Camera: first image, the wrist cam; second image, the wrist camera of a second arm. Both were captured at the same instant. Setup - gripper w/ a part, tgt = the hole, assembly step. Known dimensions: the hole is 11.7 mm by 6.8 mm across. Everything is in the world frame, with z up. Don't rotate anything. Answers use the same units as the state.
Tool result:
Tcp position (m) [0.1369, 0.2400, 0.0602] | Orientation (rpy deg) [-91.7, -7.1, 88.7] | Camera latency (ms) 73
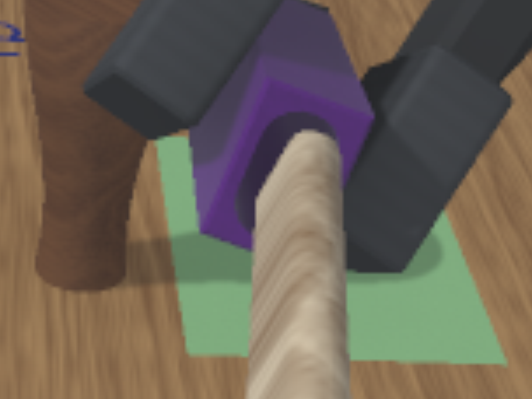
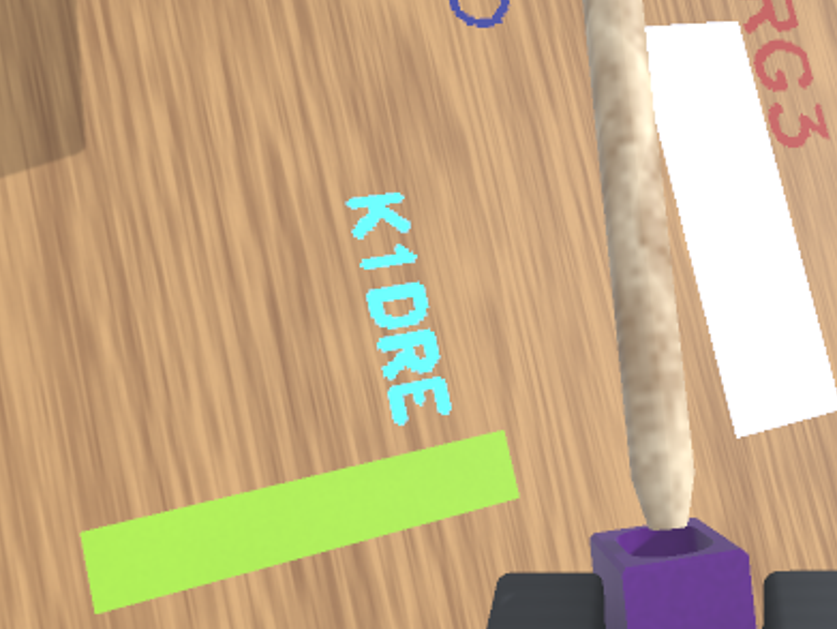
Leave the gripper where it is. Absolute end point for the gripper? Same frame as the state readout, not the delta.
[0.1369, 0.2400, 0.0602]
